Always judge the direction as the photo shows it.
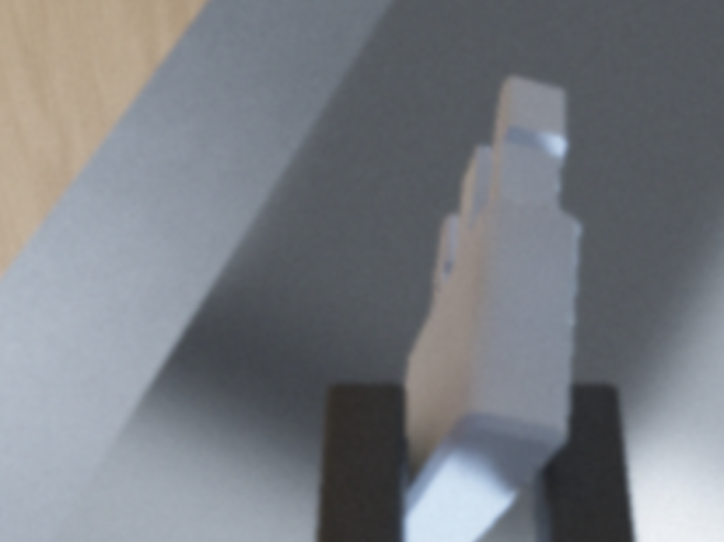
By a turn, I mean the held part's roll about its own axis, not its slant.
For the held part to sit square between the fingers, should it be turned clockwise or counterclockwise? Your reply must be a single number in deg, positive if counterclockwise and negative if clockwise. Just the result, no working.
+13
